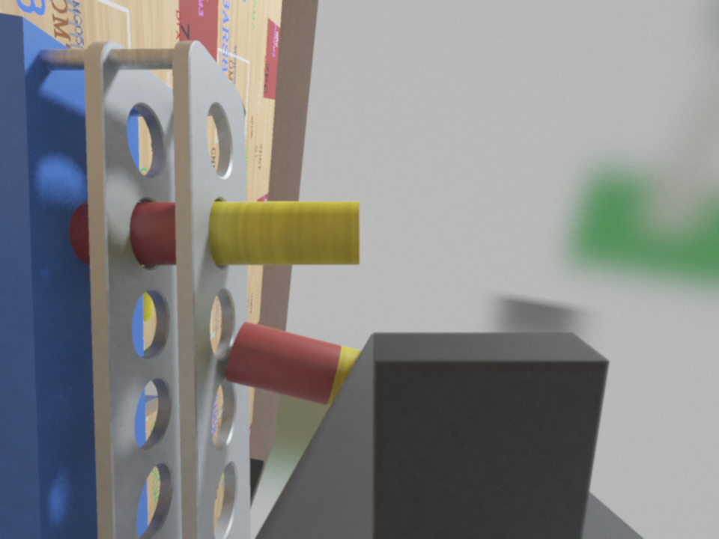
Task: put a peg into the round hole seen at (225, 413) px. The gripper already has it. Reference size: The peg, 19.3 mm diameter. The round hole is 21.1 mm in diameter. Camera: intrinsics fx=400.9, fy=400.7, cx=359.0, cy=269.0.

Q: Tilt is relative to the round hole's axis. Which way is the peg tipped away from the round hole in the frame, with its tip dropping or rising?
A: rising

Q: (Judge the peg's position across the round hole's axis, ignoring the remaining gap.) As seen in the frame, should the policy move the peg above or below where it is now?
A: Below

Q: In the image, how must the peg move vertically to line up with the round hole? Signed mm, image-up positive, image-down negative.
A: -19 mm

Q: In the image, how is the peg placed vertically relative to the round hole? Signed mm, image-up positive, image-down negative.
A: +19 mm

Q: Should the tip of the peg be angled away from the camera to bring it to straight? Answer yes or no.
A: yes
